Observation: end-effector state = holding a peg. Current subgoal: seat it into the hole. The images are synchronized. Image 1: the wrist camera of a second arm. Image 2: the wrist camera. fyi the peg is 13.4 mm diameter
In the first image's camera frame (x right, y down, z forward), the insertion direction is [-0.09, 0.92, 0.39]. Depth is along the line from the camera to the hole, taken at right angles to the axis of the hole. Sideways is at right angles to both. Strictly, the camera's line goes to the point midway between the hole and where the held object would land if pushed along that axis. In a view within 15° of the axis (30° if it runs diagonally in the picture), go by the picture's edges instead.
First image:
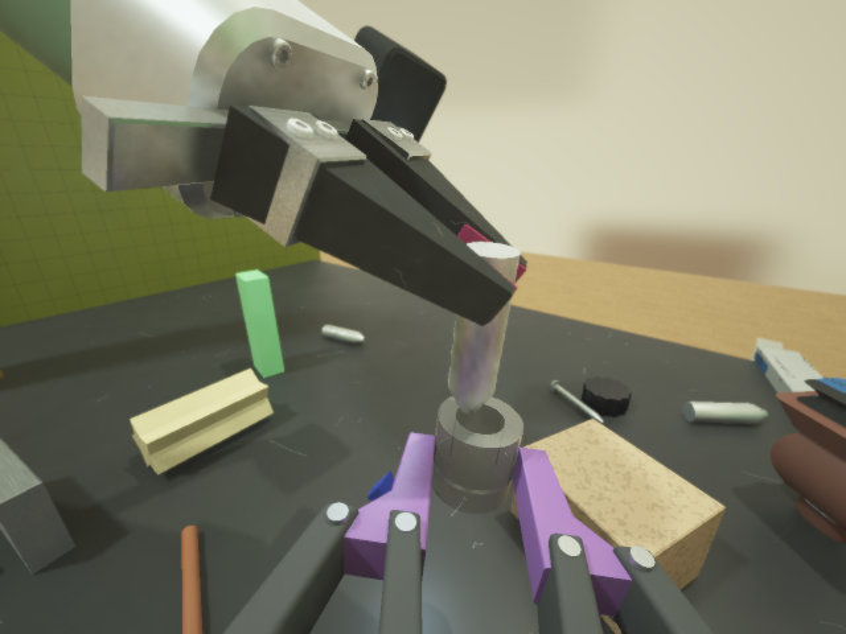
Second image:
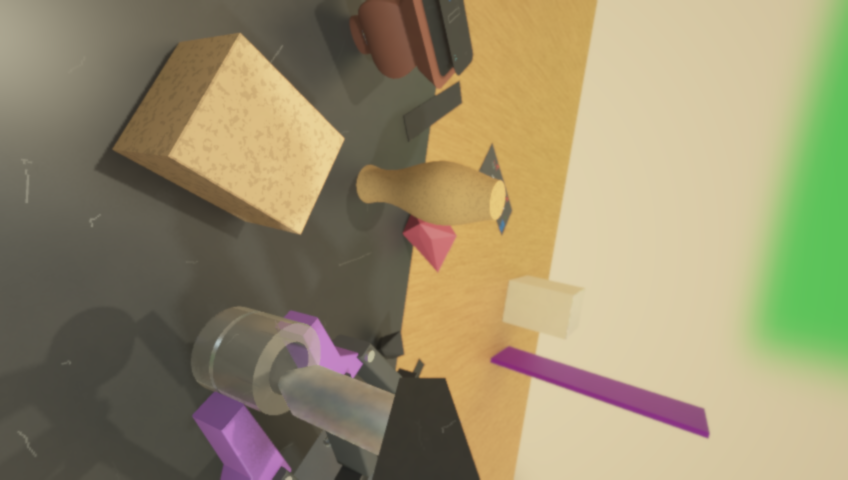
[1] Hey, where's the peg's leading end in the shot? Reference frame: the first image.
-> (467, 408)
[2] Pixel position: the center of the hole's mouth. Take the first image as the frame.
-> (480, 417)
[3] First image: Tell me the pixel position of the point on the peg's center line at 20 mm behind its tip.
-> (476, 350)
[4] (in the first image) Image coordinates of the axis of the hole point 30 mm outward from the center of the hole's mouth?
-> (496, 325)
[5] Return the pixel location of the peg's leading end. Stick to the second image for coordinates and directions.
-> (285, 380)
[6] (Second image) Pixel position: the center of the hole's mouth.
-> (290, 368)
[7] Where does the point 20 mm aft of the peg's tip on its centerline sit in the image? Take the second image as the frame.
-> (345, 406)
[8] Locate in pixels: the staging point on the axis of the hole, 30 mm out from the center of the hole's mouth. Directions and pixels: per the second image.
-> (380, 399)
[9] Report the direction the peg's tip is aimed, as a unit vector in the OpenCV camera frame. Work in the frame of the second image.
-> [-0.89, -0.18, 0.42]
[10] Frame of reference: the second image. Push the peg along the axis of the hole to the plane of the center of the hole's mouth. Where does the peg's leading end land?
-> (279, 378)
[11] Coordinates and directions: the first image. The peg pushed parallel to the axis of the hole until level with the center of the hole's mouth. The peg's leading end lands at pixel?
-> (466, 414)
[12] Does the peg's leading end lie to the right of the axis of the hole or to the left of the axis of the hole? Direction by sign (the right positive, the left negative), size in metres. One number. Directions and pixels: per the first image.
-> -0.0041
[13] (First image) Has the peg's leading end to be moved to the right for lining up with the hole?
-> Yes
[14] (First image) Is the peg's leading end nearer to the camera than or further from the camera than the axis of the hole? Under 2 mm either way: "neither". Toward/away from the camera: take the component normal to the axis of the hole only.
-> neither
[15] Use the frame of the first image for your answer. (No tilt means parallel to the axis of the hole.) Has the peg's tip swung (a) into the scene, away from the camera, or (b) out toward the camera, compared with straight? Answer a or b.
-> a
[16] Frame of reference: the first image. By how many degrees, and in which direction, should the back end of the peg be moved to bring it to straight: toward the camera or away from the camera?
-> 4°, away from the camera
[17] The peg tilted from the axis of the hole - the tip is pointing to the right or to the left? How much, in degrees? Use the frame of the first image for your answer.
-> 0°
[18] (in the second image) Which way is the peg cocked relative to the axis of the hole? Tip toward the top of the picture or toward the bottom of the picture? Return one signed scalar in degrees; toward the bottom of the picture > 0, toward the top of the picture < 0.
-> -2
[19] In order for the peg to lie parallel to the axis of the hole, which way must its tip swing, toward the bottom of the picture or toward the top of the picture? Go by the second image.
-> Down
